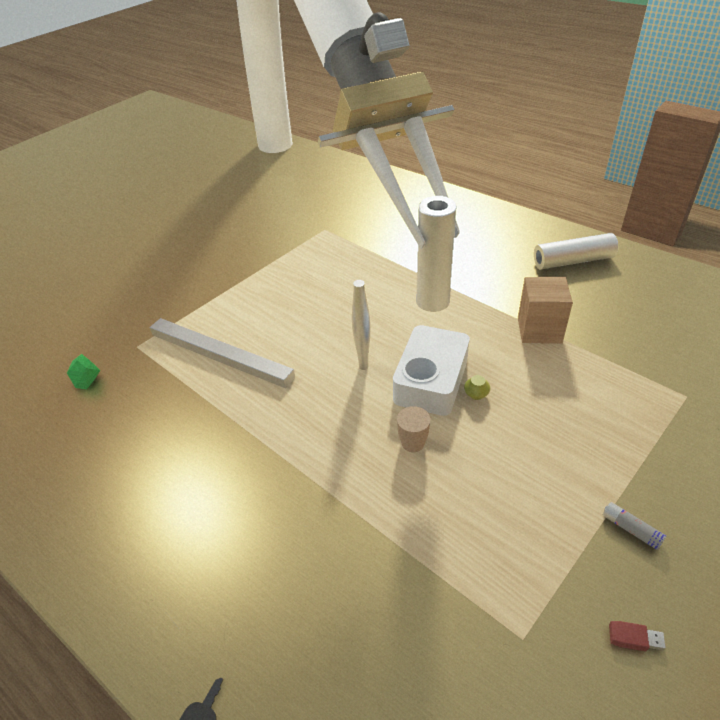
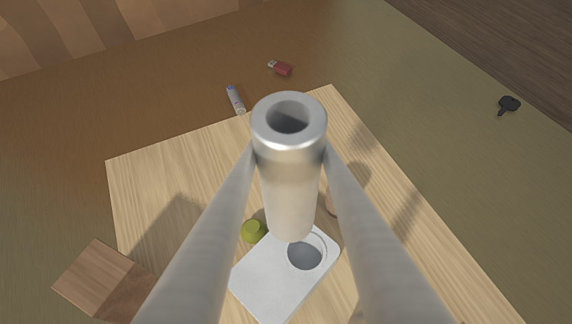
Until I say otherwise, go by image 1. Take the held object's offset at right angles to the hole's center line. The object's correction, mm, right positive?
-9 mm
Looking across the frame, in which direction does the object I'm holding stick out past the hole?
To the right.
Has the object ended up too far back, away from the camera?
Yes
